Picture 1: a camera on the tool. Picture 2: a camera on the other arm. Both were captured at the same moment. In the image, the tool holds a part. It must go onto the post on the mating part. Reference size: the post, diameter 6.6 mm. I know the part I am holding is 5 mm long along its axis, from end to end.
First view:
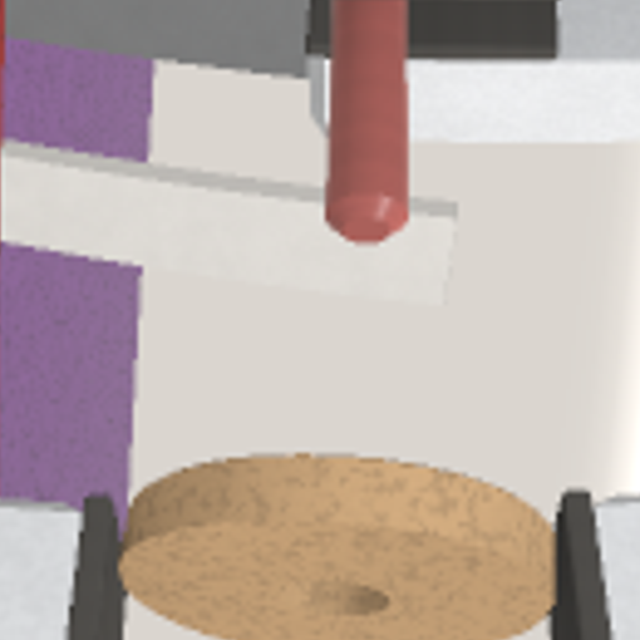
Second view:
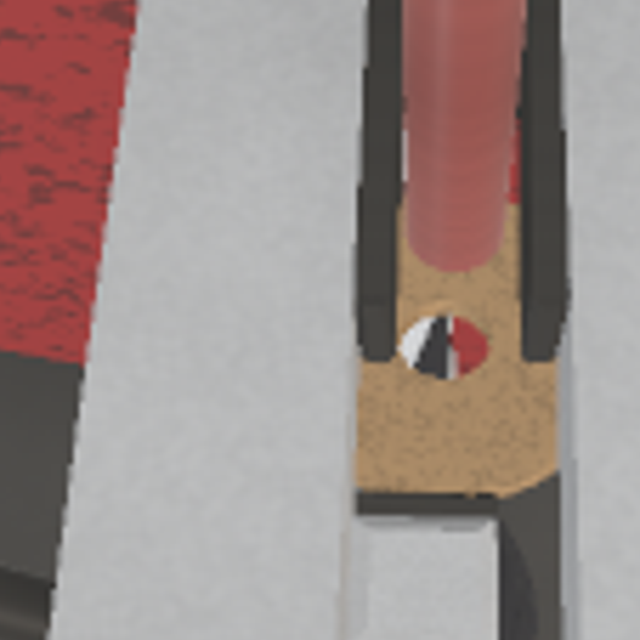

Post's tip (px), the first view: (366, 231)
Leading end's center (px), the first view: (340, 537)
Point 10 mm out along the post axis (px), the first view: (363, 339)
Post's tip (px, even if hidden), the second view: (454, 238)
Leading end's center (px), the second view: (445, 339)
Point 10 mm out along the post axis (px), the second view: (452, 285)
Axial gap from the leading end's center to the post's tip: 27 mm
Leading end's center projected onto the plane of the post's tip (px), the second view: (449, 223)
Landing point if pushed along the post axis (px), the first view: (351, 228)
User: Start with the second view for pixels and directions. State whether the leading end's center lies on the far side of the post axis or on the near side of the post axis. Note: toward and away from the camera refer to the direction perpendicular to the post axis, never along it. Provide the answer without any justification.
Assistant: Far side
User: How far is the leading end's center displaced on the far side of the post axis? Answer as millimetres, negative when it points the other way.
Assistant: 1
